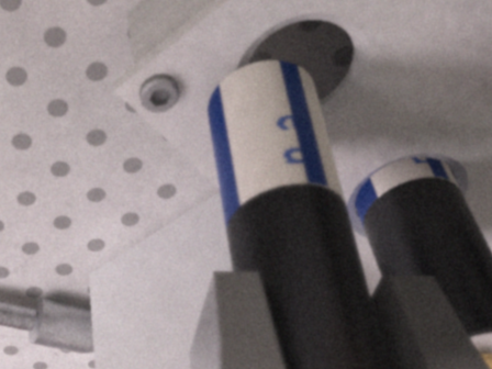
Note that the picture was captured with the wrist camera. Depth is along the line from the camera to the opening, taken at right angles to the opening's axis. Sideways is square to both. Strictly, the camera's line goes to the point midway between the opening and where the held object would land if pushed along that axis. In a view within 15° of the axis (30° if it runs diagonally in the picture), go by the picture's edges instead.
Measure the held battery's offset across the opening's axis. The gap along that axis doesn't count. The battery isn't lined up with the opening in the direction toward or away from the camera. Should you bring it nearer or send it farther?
Nearer
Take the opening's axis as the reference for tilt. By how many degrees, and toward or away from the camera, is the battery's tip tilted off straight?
6 degrees, toward the camera.
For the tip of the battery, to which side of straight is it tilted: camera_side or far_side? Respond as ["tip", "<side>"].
["tip", "camera_side"]
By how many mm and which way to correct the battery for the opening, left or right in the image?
7.6 mm right
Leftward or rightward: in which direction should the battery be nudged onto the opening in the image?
Rightward
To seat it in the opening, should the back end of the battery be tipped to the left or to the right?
right
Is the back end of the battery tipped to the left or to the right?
left
